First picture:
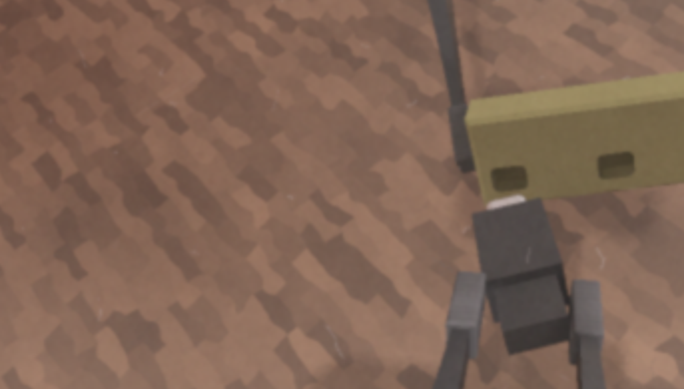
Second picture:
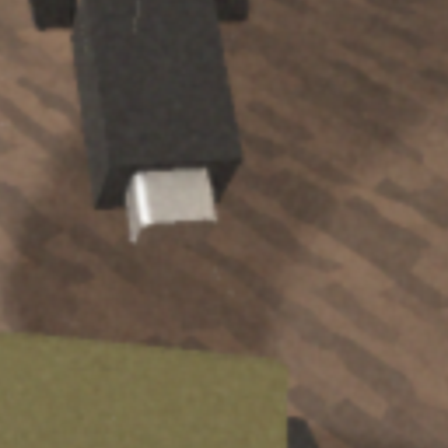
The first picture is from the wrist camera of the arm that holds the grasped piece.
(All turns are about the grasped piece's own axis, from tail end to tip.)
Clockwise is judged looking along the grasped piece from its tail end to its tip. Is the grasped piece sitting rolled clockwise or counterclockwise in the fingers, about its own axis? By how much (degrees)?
13.8 deg counterclockwise
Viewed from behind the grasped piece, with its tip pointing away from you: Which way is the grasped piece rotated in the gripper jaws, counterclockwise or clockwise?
Counterclockwise
